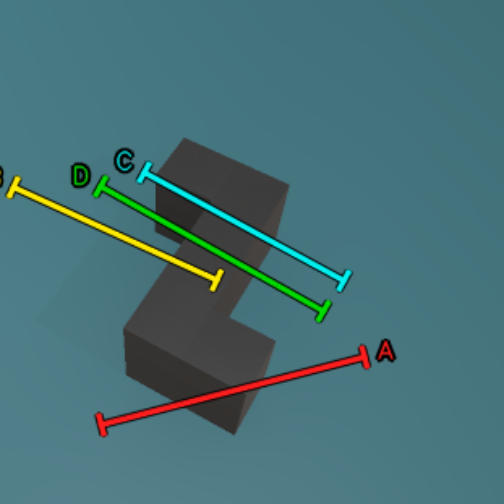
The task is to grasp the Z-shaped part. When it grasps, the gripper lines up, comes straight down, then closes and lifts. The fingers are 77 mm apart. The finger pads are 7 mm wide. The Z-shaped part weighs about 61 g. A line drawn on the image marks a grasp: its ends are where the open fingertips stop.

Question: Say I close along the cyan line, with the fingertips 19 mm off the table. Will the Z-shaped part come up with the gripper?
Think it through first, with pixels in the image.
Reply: Open fingertips: [144, 172] and [343, 280]
Way in: clear.
The fingers overlap it by 13 mm from their tips.
Width at the pads: 39 mm
Once gripped, the pads press on it head-on.
Weight: about 61 g
Center of mass: [208, 279], 25 mm horizontally from the middle of where it's gripped
The pads can hold that.
Answer: Yes.
